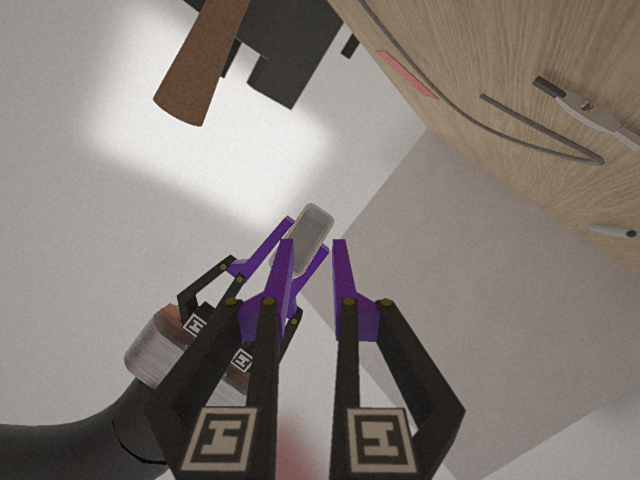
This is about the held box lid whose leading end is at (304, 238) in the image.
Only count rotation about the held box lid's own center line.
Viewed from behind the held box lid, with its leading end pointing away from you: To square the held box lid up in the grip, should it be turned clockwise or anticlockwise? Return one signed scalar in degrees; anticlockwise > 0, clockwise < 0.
5
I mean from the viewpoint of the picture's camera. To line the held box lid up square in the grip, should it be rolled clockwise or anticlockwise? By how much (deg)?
Clockwise, 5°
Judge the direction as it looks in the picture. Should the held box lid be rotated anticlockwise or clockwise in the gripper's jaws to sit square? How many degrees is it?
Clockwise, 5°
